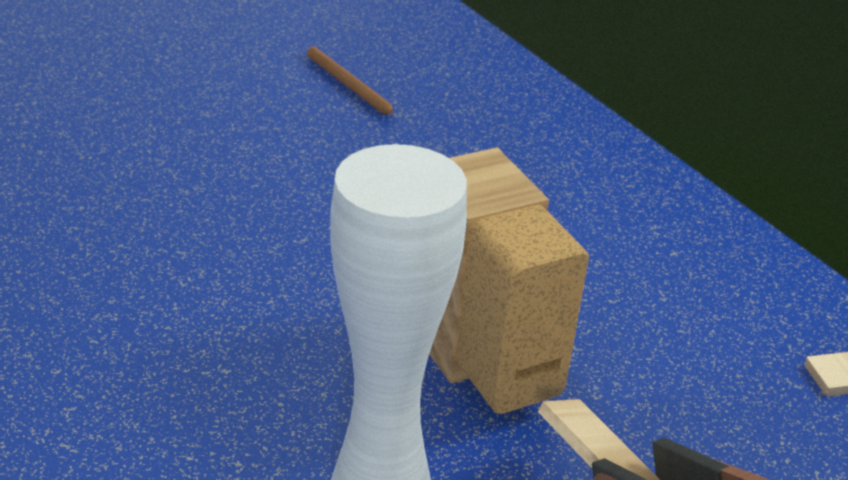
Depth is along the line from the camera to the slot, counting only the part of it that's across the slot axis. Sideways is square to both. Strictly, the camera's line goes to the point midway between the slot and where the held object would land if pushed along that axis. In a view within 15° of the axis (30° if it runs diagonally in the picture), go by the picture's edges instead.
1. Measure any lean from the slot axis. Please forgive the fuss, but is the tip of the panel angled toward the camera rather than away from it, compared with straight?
Yes
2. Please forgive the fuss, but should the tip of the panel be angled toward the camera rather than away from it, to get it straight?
No
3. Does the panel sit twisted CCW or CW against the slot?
It sits twisted 21.1° CW.
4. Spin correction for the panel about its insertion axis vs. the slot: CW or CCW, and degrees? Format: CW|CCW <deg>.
CCW 21.1
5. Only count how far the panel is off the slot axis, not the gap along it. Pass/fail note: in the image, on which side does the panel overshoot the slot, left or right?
Left
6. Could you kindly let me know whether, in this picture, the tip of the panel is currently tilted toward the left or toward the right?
The tip is tilted toward the left.
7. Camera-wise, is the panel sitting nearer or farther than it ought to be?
farther
